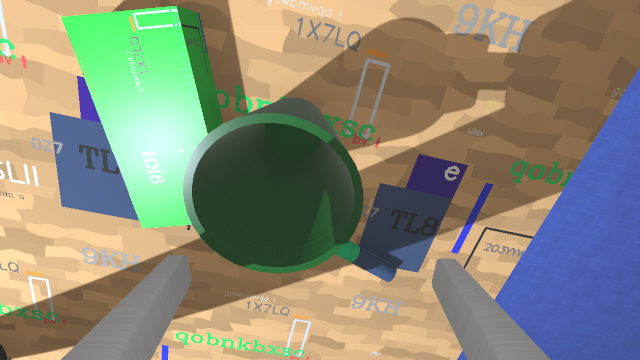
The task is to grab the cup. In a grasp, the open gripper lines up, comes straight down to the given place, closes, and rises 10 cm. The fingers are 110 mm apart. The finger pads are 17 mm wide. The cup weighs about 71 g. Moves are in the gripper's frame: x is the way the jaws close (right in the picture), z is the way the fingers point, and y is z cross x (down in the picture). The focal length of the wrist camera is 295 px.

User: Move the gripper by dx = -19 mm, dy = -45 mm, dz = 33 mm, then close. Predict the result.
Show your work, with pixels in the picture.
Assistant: Open fingertips: (163, 147) and (388, 152)
Their height above the table: 79 mm
Way in: clear.
The fingers overlap it by 33 mm from their tips.
Width at the pads: 69 mm
Once gripped, the pads press on it about 10° from head-on.
Weight: about 71 g
Center of mass: (287, 155), 11 mm horizontally from the middle of where it's gripped
The pads can hold that.
Answer: It's held firmly, and lifts cleanly.

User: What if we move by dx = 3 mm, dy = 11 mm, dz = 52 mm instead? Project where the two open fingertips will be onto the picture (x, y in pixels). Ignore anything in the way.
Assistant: (230, 225) and (405, 228)

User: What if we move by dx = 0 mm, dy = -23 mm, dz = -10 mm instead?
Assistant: (170, 239) and (453, 243)

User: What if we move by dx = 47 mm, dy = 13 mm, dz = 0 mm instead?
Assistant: (294, 290) and (526, 293)

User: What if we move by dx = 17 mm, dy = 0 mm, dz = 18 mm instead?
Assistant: (237, 244) and (452, 247)

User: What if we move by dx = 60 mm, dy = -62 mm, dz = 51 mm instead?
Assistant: (325, 110) and (532, 114)

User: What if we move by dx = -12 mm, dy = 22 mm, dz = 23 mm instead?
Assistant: (190, 270) and (389, 272)

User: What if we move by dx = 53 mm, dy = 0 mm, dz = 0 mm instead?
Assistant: (307, 269) and (548, 272)
